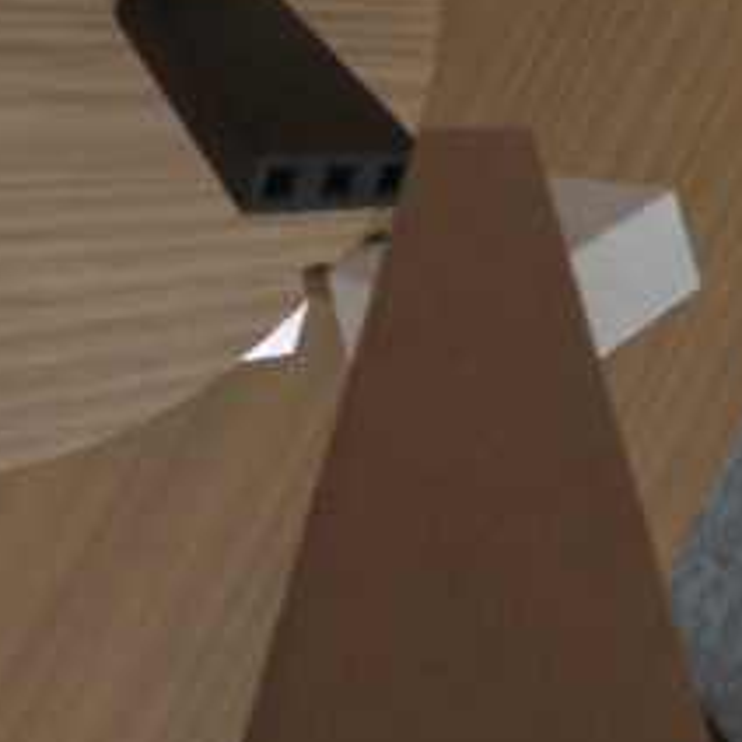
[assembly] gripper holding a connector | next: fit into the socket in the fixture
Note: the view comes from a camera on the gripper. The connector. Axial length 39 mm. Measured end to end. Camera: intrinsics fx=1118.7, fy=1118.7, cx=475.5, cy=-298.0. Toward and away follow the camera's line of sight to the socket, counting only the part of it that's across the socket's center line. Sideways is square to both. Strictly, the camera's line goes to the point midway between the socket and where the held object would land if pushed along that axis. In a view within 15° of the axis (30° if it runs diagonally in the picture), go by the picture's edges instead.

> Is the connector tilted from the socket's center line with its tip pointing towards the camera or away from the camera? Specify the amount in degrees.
21° away
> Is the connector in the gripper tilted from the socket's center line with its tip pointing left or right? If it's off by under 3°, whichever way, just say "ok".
left
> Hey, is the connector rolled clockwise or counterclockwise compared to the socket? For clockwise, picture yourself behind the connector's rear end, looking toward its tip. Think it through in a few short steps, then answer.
Across its tip, its midline runs from (369, 235) to (375, 256)
Matched to the socket, that would run from (373, 234) to (371, 257)
So it's rolled about 21° counterclockwise
Answer: counterclockwise
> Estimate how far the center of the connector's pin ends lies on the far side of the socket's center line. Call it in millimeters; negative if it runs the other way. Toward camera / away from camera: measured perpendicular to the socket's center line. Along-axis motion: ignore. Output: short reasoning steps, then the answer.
Tip at (372, 246), socket at (339, 182)
Gap along the axis ≈ 9.5 mm
Pushed straight in, it lands at (335, 198)
Its miss has a component of 9.2 px away from the camera
Scale that way ≈ 6.06 px/mm
Offset = 9.2 / 6.06 = 1.5 mm
Answer: +1.5
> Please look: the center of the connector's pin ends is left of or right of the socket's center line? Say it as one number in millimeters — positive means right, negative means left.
-1.5
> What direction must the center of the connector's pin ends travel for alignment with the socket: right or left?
right
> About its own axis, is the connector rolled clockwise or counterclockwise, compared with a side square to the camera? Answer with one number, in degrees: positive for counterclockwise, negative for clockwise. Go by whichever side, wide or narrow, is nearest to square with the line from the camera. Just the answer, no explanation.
+34
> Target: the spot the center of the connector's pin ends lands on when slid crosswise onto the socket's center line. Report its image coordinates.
(376, 229)
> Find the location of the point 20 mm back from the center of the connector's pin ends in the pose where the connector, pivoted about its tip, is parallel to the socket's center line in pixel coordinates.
(466, 367)
